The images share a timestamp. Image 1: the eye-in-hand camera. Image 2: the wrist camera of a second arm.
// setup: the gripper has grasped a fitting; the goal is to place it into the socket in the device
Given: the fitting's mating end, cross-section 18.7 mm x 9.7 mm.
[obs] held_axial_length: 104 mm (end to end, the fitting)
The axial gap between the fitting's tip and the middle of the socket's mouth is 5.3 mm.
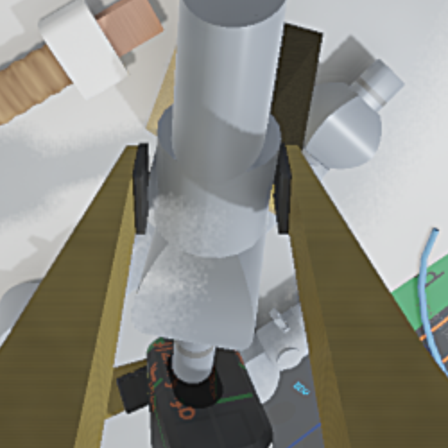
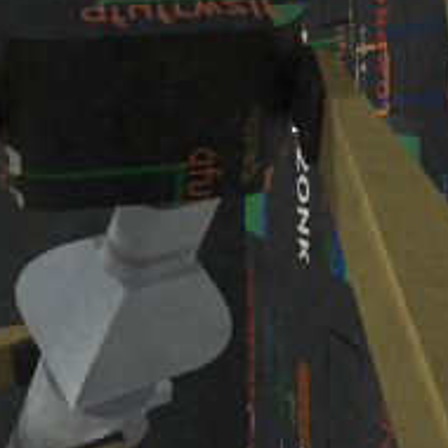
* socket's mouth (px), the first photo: (194, 376)
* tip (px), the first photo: (194, 351)
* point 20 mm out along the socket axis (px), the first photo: (193, 313)
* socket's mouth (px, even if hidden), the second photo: (160, 168)
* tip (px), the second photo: (175, 185)
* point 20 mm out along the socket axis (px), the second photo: (156, 251)
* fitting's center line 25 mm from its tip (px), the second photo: (135, 282)
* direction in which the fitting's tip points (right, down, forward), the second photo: [0.28, -0.78, -0.55]
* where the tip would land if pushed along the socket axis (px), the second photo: (177, 162)
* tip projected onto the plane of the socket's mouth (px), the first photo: (195, 367)
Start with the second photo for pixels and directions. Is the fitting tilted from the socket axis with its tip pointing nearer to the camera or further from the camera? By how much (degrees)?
further, 2°
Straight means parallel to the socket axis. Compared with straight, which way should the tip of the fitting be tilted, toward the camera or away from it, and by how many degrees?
Toward the camera, 2°
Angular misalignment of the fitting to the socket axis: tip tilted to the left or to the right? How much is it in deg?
right, 15°
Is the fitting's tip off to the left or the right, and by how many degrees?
The right, 15°
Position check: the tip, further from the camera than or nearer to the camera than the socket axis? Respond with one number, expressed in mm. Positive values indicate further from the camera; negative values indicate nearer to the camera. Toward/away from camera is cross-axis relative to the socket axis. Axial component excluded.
+1.6
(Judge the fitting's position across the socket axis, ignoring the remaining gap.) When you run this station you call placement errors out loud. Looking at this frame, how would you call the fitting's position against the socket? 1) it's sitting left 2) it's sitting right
2
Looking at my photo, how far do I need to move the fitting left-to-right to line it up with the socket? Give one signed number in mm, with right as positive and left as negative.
-2.7 mm
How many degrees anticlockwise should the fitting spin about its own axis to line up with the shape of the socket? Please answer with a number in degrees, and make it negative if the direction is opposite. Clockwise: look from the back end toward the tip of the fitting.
+23
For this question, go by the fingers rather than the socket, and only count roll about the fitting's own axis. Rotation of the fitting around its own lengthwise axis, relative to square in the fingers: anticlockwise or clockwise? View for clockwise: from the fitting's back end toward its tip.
clockwise
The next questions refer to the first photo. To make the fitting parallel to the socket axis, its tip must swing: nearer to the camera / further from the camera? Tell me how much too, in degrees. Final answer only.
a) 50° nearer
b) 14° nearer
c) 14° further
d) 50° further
b
